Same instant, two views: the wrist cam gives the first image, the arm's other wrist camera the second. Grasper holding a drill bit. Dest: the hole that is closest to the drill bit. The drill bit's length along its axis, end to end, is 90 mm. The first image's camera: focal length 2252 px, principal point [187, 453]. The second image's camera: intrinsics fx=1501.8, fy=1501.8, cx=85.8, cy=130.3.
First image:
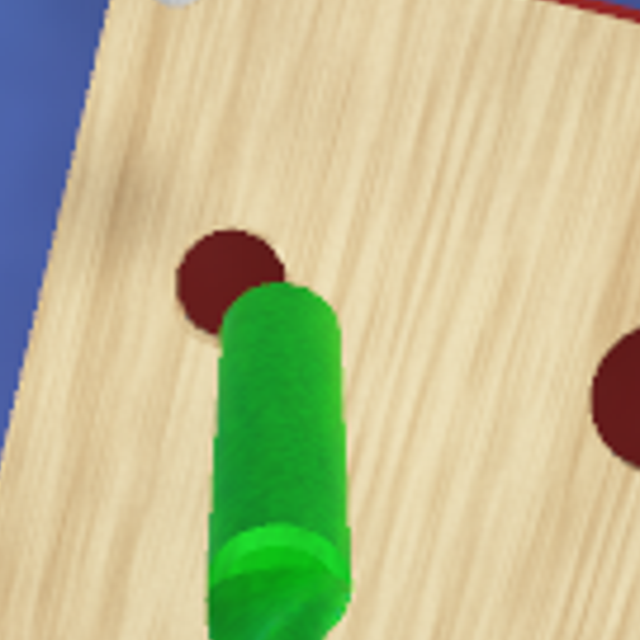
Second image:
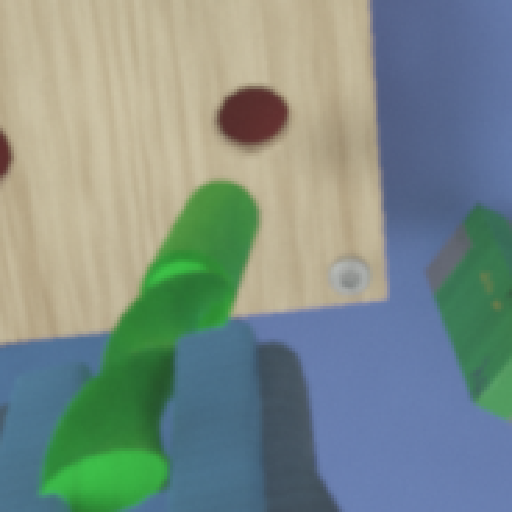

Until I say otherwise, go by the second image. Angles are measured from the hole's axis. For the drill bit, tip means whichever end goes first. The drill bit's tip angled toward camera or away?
away
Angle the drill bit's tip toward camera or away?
toward
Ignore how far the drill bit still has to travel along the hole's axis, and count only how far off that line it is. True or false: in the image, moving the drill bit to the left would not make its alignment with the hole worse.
False
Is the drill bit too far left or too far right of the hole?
left
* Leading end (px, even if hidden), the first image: [280, 331]
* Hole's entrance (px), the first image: [230, 286]
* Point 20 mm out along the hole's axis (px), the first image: [210, 308]
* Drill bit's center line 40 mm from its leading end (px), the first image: [278, 591]
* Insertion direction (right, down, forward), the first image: [0.10, -0.17, 0.98]
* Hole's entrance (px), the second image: [254, 121]
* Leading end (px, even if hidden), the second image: [222, 215]
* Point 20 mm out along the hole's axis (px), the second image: [268, 188]
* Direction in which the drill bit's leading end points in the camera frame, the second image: [0.18, -0.16, 0.97]
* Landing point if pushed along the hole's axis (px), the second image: [209, 128]
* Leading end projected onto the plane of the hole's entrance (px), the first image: [297, 300]
